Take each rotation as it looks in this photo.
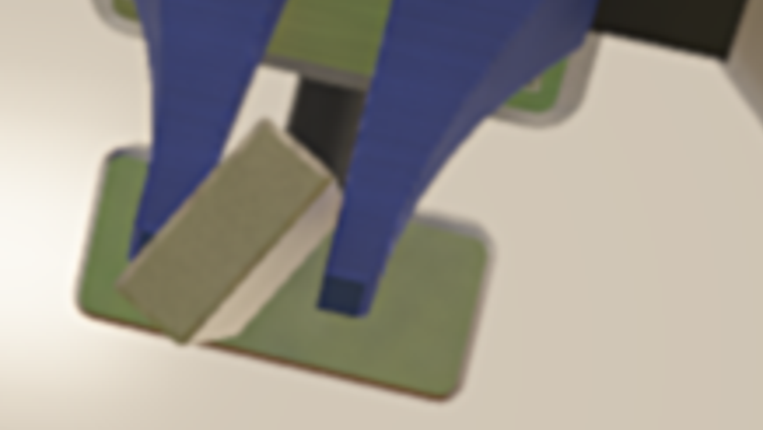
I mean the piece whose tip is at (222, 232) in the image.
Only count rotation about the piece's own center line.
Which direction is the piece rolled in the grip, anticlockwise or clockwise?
clockwise
